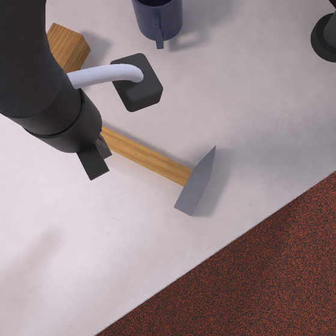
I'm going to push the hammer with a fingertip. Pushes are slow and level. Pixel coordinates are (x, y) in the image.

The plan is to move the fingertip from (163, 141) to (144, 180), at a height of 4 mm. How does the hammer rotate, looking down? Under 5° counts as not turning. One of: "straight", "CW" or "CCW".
CCW

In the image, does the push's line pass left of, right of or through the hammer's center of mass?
Left of it

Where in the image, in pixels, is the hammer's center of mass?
(189, 181)

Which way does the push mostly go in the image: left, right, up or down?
down
